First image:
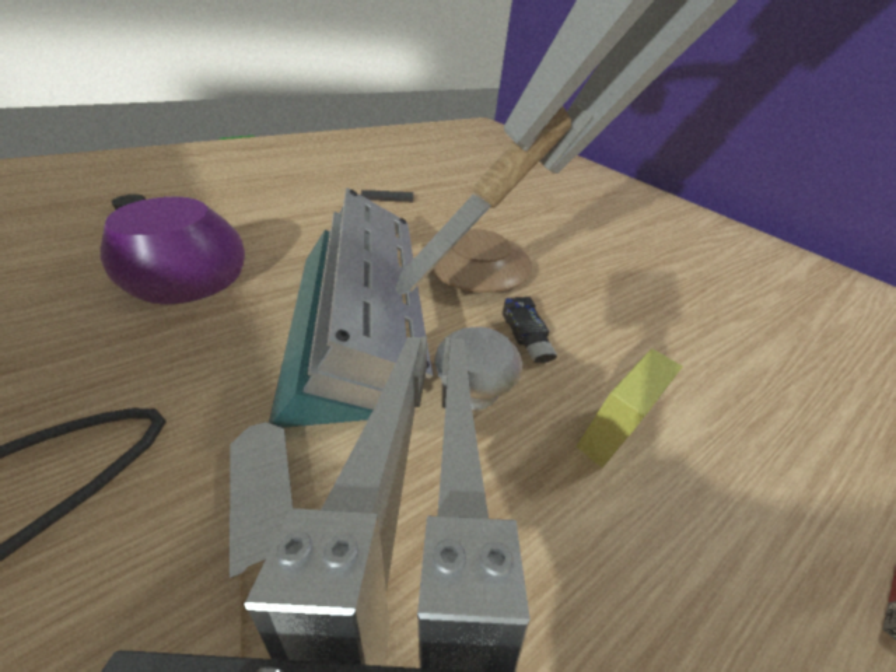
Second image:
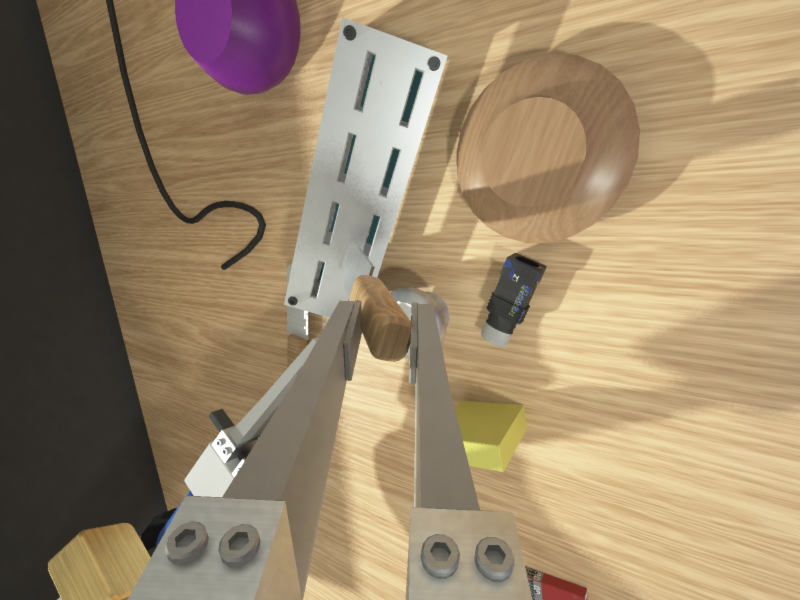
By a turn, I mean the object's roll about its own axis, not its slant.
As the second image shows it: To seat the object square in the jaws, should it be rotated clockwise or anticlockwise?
Anticlockwise
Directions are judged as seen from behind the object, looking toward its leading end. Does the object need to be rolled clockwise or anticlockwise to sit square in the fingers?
Anticlockwise
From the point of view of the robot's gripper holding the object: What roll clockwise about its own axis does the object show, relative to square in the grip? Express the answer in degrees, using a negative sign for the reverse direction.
16
